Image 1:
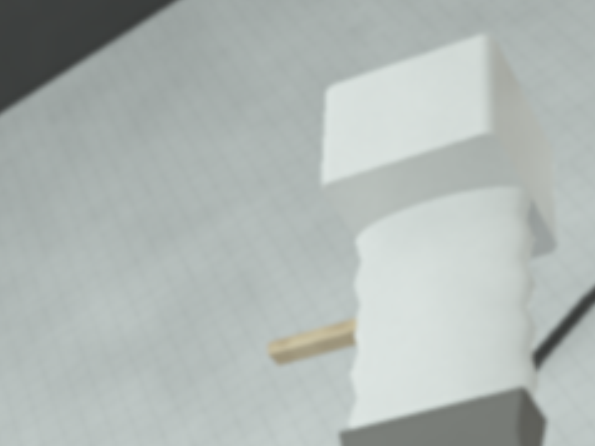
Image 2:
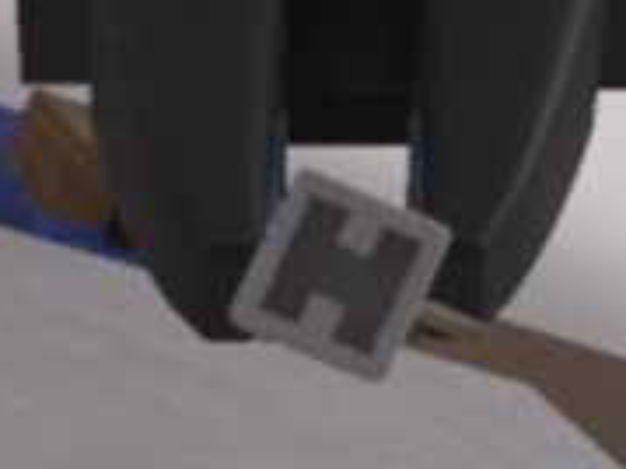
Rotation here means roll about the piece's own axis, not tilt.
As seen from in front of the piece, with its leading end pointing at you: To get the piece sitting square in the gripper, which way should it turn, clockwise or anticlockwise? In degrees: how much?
anticlockwise, 24 degrees
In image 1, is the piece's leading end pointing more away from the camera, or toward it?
away
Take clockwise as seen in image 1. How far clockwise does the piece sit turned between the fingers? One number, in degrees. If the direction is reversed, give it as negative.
-24
